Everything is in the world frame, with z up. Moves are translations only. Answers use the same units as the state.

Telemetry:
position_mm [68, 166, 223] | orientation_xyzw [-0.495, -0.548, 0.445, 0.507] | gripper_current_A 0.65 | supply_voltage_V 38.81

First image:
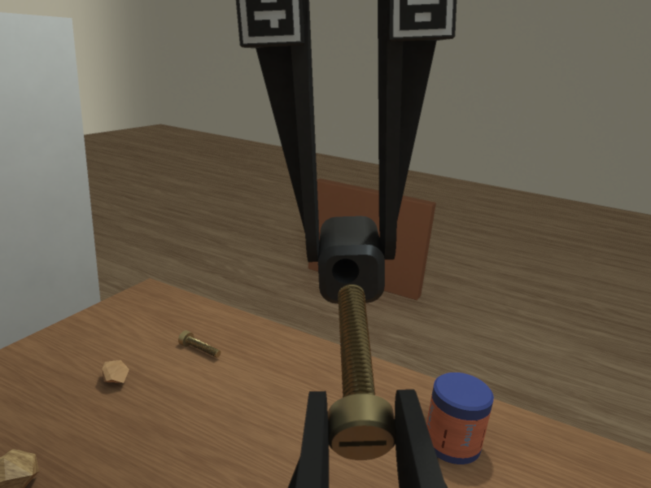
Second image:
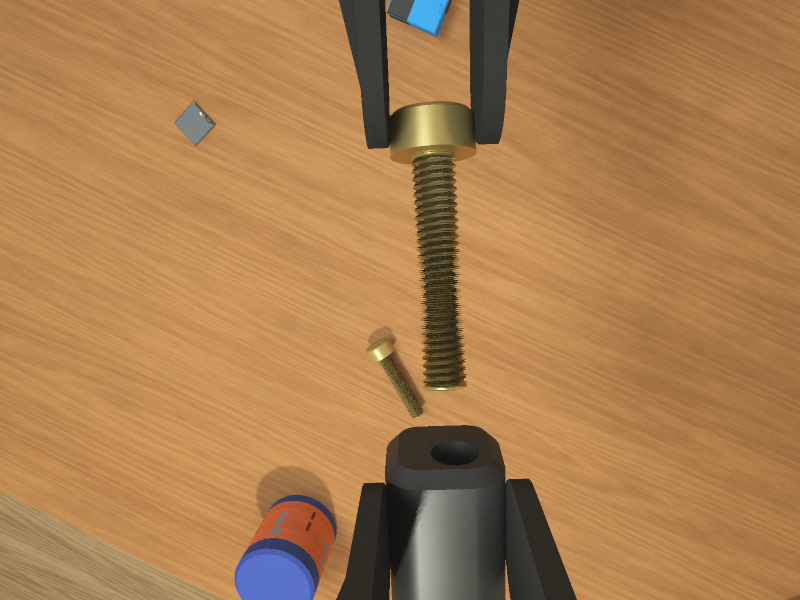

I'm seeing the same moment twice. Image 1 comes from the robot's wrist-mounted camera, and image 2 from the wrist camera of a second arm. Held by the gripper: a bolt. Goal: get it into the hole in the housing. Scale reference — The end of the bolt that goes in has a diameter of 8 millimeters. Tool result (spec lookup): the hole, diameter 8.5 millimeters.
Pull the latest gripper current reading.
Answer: 0.65 A
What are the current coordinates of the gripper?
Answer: [68, 166, 223]
